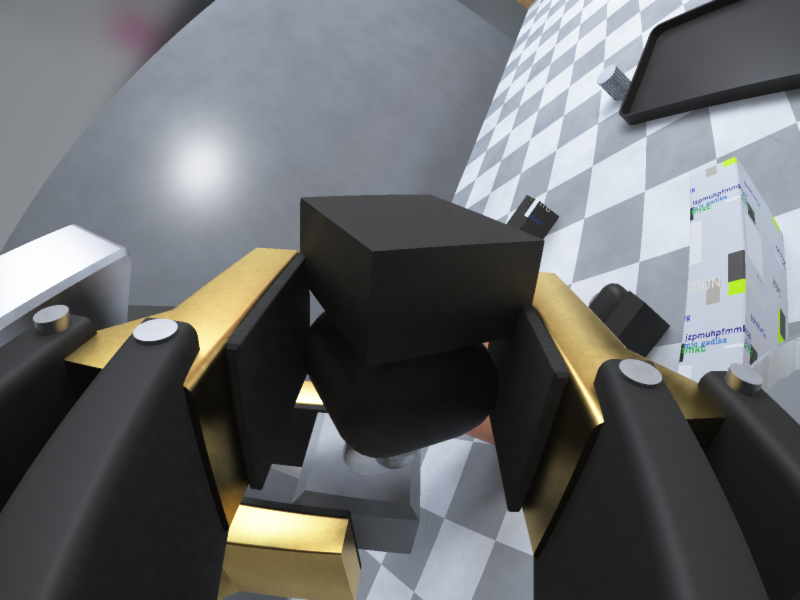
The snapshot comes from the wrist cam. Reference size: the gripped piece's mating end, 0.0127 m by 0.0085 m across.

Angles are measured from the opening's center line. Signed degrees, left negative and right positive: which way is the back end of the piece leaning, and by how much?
-2°
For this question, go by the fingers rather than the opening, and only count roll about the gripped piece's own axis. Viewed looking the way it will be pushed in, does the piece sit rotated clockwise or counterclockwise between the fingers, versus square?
counterclockwise
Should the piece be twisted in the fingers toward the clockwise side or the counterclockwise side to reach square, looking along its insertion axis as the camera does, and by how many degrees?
the clockwise side, 29 degrees
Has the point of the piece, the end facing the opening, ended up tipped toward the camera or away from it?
Toward the camera
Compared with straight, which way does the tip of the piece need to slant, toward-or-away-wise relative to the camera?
Away from the camera
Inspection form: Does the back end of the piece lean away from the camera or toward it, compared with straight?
The back end leans 3° away from the camera.
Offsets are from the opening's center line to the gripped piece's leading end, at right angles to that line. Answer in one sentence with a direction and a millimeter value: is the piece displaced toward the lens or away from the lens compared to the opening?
It is displaced 6.7 mm toward the lens.
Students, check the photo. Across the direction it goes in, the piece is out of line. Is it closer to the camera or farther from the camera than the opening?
Closer
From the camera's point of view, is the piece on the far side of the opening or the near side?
The near side
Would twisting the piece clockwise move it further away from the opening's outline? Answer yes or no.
No
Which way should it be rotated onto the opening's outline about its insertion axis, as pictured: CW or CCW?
CW
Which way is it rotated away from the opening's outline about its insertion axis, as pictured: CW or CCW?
CCW
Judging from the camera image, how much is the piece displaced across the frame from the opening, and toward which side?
4.0 mm toward the right
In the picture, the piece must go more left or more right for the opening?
More left
